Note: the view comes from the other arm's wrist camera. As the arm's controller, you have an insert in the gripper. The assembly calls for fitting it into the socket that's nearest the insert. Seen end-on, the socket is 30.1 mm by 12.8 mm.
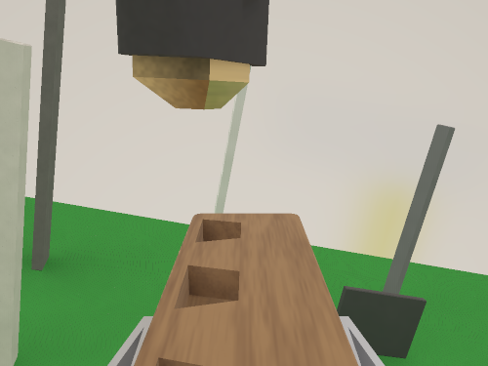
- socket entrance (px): (210, 284)
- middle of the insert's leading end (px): (201, 108)
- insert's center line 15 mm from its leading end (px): (201, 12)
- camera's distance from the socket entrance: 12.8 cm
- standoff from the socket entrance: 36.5 mm
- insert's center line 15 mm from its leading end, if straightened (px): (198, 12)
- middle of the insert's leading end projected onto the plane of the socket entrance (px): (207, 299)
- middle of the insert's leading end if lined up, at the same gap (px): (205, 106)
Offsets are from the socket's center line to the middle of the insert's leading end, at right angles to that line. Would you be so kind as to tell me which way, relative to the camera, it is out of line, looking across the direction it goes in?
Toward the camera
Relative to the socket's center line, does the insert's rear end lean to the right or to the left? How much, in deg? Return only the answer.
right, 2°
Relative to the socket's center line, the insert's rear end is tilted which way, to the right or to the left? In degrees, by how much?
right, 2°
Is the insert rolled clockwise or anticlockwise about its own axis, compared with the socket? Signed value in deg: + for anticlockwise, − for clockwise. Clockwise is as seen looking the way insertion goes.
-20
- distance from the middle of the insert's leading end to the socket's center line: 9.3 mm
